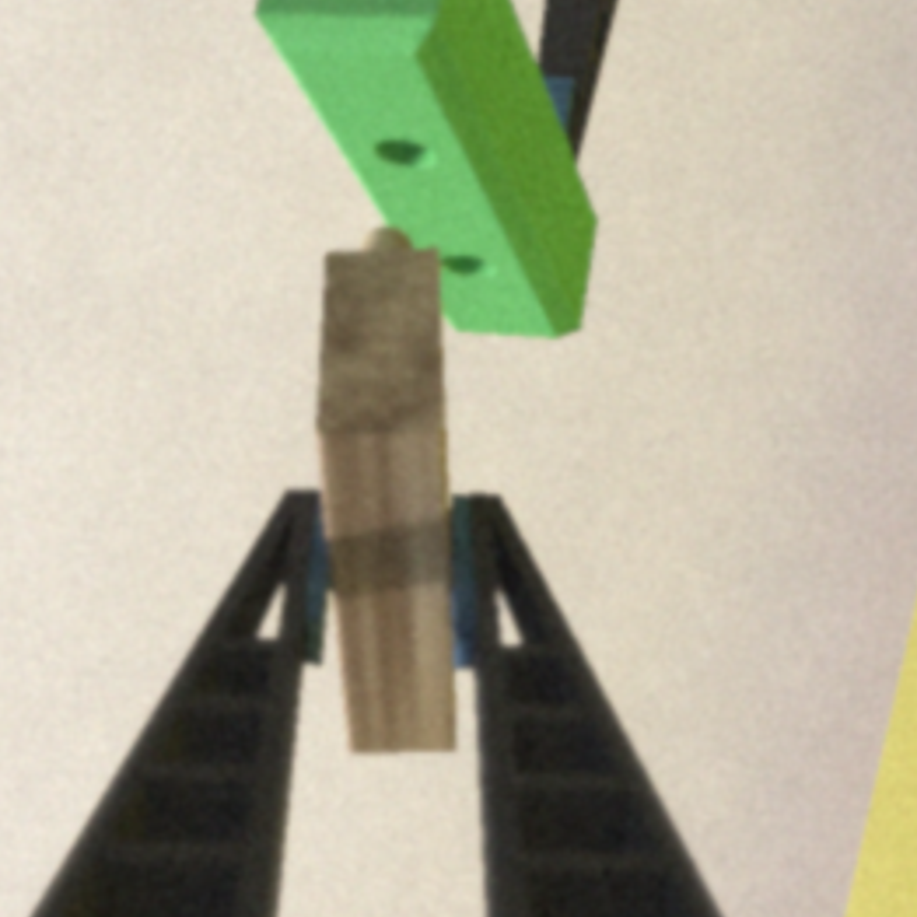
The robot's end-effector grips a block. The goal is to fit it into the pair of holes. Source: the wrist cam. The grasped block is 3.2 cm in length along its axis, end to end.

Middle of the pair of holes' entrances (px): (438, 213)
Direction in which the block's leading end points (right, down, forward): [0.00, -0.65, 0.76]
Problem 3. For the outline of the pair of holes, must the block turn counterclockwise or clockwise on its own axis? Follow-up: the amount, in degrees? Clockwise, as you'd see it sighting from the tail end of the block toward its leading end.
Counterclockwise, 9.7°
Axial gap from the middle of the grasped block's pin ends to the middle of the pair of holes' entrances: 1.74 cm
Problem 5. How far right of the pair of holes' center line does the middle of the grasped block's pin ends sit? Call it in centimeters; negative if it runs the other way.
-0.17
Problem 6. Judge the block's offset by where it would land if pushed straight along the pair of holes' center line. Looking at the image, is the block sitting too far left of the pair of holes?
Yes
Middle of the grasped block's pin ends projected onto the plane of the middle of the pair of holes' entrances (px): (424, 189)
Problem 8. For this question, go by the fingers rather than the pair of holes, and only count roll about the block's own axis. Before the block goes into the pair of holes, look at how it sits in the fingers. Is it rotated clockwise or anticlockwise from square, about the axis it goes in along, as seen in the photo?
It's rotated anticlockwise from square.
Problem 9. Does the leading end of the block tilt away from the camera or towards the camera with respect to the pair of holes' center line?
Away
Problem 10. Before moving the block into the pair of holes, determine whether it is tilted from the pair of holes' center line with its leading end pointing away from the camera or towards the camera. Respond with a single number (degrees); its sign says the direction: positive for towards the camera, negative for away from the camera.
-32.5
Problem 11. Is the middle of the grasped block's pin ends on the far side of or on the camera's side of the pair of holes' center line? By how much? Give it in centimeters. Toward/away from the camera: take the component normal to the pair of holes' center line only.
Camera's side, 0.53 cm
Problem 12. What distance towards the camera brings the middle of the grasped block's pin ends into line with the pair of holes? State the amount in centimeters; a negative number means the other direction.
-0.53
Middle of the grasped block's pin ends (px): (393, 357)
